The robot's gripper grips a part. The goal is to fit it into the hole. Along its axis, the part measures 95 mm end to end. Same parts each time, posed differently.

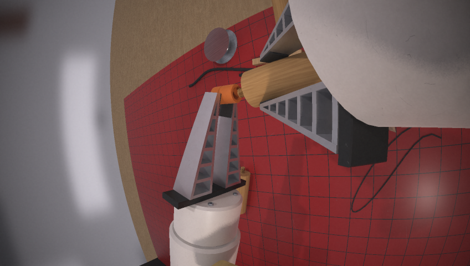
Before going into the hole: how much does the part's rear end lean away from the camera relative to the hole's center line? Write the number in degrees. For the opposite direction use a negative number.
2

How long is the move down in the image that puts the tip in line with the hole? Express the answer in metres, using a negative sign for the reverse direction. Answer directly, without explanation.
0.000

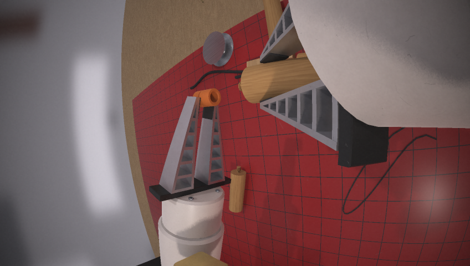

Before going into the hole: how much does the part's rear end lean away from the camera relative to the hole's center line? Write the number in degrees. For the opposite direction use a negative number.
0

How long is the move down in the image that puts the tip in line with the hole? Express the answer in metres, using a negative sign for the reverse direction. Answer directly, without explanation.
0.006

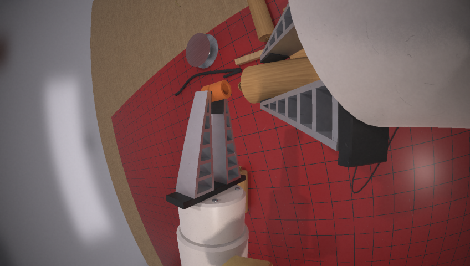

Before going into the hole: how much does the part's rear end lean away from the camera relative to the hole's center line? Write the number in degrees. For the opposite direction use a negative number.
-9

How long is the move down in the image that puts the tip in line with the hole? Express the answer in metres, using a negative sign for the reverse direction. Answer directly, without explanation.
-0.001

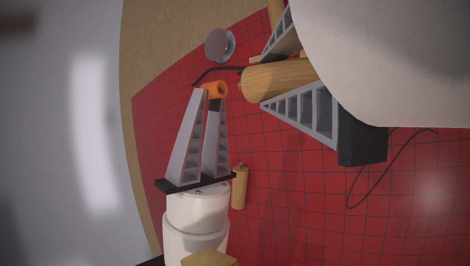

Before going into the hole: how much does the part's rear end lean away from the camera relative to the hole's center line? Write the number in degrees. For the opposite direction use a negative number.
0

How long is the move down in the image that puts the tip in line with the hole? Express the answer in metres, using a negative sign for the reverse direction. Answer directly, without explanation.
0.000

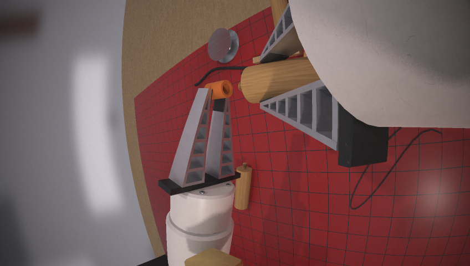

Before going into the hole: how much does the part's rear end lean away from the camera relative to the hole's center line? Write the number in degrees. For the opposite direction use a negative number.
0

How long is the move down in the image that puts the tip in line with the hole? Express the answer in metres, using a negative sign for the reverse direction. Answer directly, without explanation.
0.000

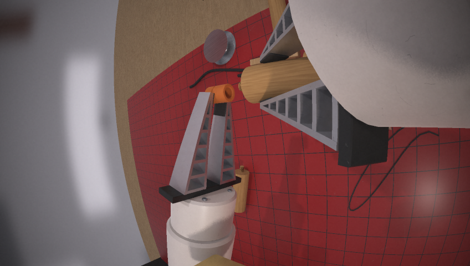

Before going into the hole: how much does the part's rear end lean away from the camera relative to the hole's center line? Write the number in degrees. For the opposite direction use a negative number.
-2

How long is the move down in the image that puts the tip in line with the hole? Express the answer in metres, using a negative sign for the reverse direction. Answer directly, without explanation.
0.004

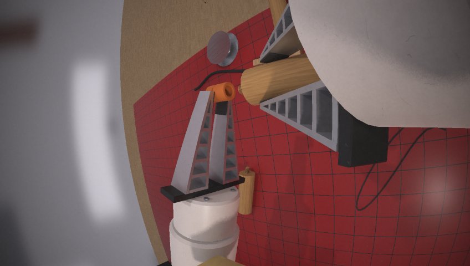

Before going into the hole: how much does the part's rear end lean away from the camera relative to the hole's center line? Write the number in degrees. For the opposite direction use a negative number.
1

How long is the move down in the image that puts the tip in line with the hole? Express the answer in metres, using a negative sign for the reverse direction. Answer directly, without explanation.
-0.001

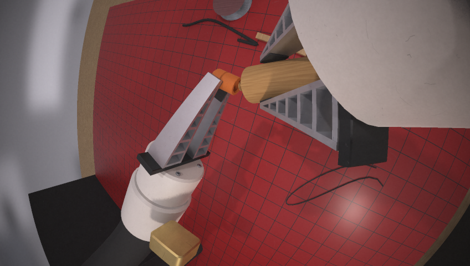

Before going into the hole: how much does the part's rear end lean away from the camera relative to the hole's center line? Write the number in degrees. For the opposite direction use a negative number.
-19

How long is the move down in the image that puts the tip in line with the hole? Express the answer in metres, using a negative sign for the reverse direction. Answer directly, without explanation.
0.001
